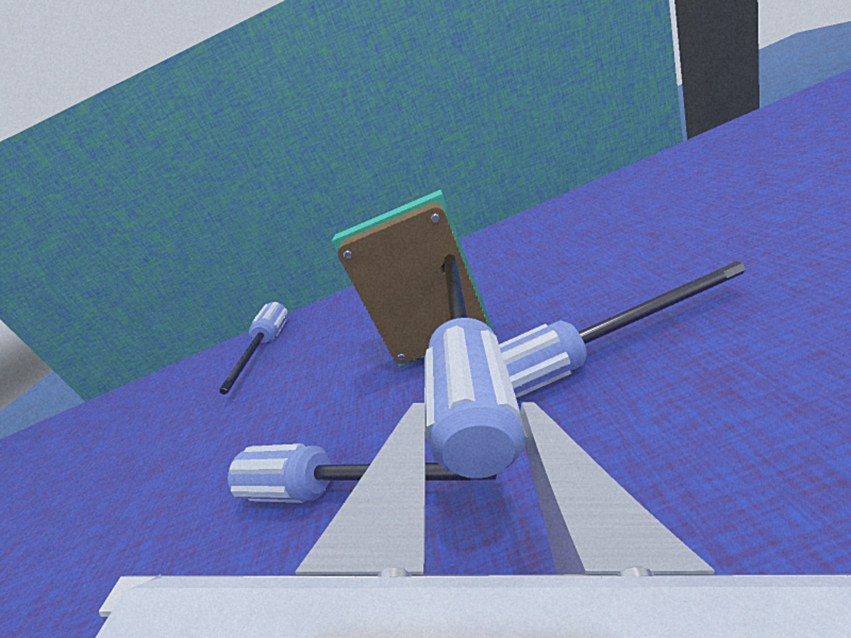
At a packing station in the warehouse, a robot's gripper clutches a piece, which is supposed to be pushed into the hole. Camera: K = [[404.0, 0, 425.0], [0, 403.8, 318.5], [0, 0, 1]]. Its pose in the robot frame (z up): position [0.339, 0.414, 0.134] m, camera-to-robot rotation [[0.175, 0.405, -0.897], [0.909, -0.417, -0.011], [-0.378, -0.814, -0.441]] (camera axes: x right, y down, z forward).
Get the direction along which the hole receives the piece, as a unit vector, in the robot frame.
[-0.99, 0.15, 0.00]
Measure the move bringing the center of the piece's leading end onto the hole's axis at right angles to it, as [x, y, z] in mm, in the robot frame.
[-0.5, -3.1, -4.6]
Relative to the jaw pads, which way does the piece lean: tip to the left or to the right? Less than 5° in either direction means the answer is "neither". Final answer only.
neither
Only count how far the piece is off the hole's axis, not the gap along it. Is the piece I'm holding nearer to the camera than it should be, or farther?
It's nearer than it should be.
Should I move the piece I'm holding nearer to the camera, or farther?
I should move it farther.
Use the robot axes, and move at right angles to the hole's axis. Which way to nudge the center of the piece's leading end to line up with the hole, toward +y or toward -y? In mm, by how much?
-y, 3.1 mm
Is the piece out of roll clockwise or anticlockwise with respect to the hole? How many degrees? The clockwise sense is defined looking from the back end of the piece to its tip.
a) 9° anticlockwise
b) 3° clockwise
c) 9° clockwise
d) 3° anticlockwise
c
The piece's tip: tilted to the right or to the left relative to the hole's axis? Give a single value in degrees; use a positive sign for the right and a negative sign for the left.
2
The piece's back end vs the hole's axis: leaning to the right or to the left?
Left
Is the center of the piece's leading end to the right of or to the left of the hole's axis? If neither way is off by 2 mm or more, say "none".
Right
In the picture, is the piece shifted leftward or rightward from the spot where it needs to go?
It's shifted rightward.
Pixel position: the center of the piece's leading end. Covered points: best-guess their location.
(450, 259)
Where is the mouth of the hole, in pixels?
(447, 268)
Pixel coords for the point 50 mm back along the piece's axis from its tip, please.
(456, 300)
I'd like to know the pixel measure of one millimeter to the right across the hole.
1.8
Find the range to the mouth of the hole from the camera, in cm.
22.2 cm
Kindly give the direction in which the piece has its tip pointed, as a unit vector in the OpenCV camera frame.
[0.00, -0.48, 0.88]
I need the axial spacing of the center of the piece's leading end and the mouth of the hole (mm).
1.5 mm
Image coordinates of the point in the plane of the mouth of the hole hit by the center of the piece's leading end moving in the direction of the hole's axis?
(449, 258)
